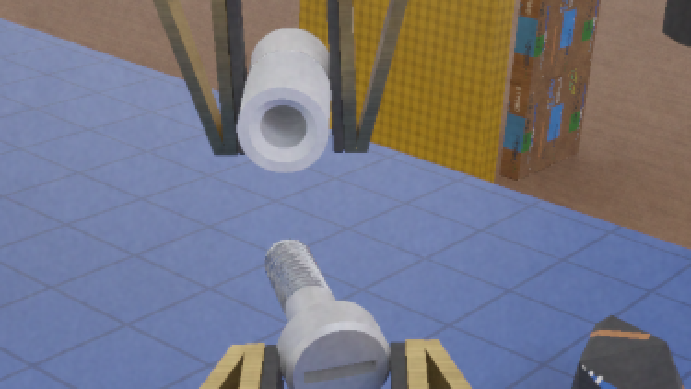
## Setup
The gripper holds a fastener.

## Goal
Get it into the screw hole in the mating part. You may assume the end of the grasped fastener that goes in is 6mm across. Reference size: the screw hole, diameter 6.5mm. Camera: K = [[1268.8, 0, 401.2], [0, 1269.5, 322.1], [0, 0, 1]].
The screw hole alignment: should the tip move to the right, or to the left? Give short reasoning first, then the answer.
Tip at (287, 260), screw hole at (282, 131)
Gap along the axis ≈ 29.2 mm
Pushed straight in, it lands at (297, 159)
Its miss has a component of 17.9 px to the right
Scale that way ≈ 7.26 px/mm
Offset = 17.9 / 7.26 = 2.5 mm
=> Left

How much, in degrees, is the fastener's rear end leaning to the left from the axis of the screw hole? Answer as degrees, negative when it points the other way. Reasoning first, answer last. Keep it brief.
Tip at (287, 260)
20 mm back along its center line: (328, 346)
If it were straight, that would be at (278, 350)
The difference has a component of 49.6 px to the right
At about 9.4 px/mm, that's 49.6 / 9.4 = 5.3 mm
Its rear end leans asin(5.3 / 20) = 15° that way, so its tip points to the left
=> -15

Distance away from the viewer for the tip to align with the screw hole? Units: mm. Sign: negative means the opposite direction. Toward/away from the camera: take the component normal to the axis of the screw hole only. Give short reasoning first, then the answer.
Tip at (287, 260), screw hole at (282, 131)
Gap along the axis ≈ 29.2 mm
Pushed straight in, it lands at (297, 159)
Its miss has a component of 26.7 px away from the viewer
Scale that way ≈ 6.67 px/mm
Offset = 26.7 / 6.67 = 4.0 mm
=> -4.0

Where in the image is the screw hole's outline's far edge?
(280, 152)

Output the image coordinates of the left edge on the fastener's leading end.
(263, 260)

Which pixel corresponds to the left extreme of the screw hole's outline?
(259, 127)

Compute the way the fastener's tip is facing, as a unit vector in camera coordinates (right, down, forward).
[-0.29, -0.50, 0.81]
